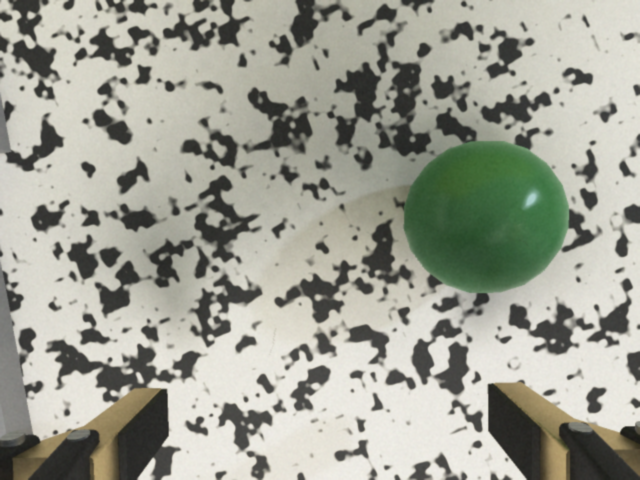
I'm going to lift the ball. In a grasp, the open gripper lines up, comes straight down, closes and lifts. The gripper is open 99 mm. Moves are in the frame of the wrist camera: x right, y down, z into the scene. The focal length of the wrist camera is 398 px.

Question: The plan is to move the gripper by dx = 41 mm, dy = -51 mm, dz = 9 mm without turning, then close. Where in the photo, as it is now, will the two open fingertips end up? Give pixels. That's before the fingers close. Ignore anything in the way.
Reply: [302, 247] and [601, 241]

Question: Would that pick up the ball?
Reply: Yes
